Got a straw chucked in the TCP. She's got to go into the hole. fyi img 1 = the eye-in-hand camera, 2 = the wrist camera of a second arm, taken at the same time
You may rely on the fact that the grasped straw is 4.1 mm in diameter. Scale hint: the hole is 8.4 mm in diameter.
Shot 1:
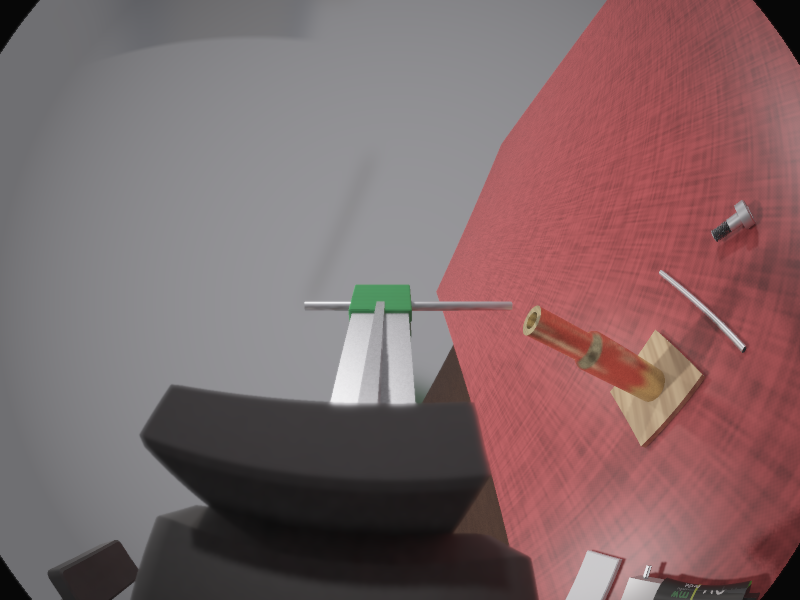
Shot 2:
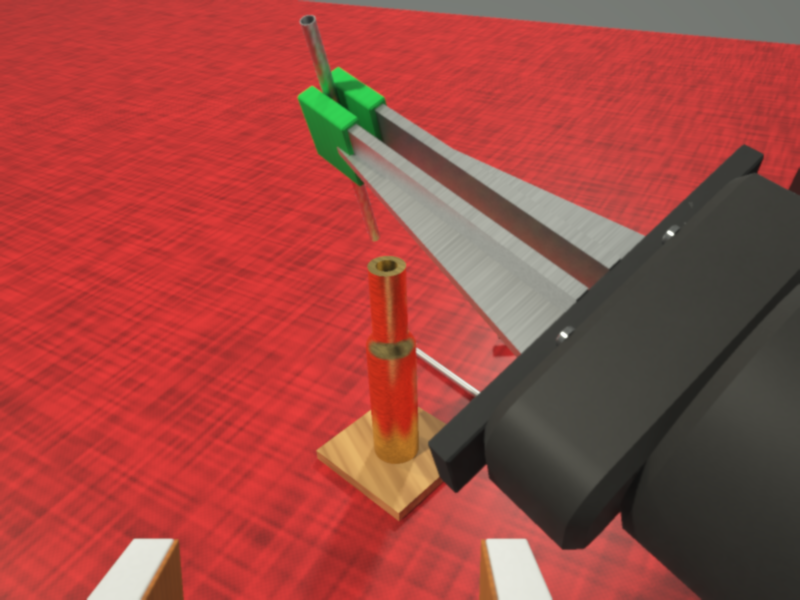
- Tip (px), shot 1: (510, 305)
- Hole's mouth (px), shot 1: (531, 320)
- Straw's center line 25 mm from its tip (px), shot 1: (458, 306)
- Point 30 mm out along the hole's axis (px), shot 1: (474, 292)
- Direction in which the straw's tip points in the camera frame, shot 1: [1.00, 0.00, 0.00]
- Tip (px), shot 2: (374, 236)
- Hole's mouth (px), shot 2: (386, 265)
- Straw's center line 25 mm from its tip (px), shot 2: (361, 192)
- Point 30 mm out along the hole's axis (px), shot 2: (382, 192)
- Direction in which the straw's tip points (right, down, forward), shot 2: [0.16, 0.52, 0.84]
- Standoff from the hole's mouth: 10 mm
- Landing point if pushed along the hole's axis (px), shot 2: (376, 260)
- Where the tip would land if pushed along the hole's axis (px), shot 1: (529, 315)
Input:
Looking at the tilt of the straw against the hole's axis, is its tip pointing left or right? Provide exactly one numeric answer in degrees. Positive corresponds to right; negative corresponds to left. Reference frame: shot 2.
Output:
8
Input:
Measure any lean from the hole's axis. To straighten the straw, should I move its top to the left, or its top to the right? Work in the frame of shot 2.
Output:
Top to the right
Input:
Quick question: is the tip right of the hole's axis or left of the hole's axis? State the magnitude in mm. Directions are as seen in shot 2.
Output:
4 mm left
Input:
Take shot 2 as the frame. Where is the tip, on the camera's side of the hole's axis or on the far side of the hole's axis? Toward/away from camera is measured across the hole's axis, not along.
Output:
Far side
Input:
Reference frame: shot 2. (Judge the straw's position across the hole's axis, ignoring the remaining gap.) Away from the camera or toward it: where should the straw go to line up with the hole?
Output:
Toward it
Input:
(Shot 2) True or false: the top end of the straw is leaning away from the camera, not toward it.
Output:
False
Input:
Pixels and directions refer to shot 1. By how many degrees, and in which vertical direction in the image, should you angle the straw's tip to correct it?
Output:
24° down
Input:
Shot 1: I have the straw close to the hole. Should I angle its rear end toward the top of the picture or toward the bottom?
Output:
Top
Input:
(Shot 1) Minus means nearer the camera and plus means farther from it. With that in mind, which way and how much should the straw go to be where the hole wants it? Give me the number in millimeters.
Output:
-5 mm
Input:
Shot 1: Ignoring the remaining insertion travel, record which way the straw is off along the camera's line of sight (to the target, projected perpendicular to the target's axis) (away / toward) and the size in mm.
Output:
Away, 5 mm
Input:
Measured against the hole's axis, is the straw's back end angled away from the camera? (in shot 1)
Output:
No
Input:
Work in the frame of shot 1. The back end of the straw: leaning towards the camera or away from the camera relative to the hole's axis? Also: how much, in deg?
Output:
5 degrees towards
